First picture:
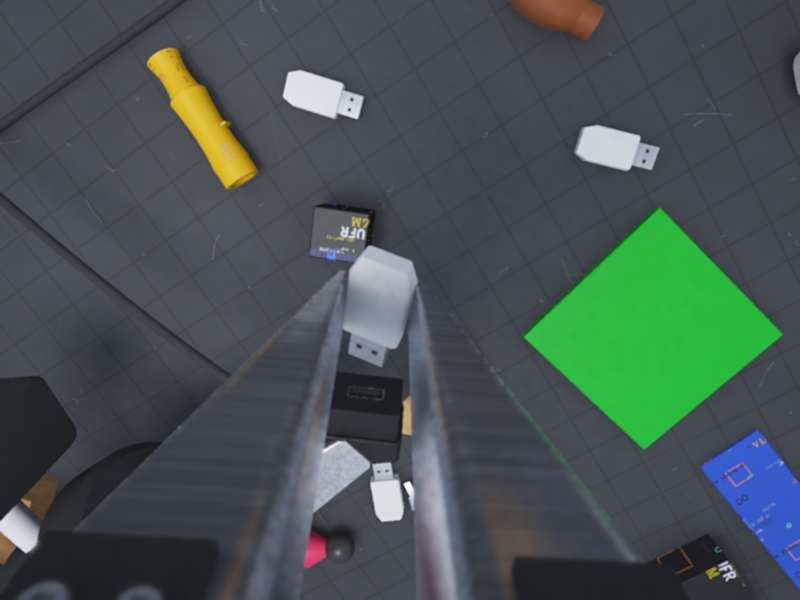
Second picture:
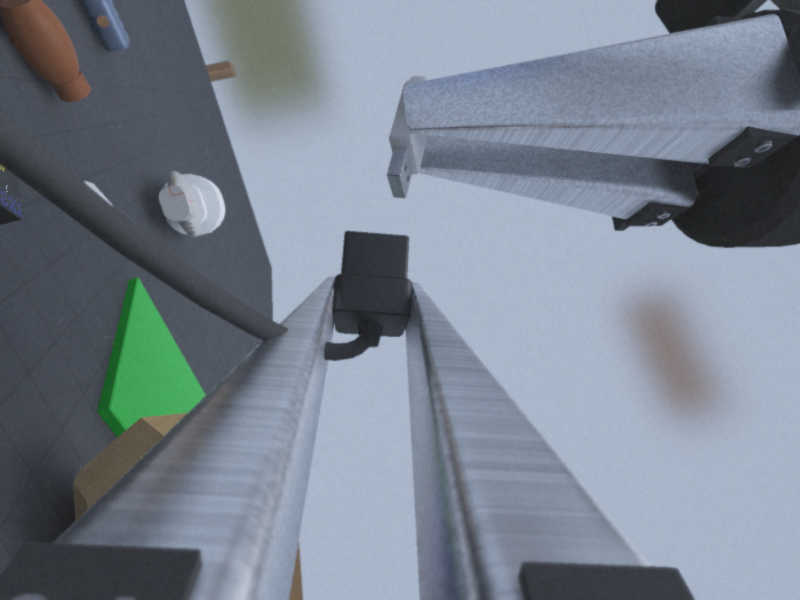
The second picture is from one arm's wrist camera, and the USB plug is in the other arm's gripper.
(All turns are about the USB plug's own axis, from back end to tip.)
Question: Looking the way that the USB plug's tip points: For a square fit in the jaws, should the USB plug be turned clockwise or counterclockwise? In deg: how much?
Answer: counterclockwise, 19°
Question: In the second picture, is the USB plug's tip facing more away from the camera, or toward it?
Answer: toward
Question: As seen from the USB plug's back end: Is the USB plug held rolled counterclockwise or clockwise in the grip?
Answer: clockwise
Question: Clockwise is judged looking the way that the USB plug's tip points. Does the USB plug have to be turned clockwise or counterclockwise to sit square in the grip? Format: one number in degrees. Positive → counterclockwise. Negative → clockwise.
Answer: +19
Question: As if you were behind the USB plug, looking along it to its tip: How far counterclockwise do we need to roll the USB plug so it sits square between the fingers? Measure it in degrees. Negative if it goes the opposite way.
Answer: +19
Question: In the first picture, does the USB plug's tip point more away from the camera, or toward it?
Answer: away
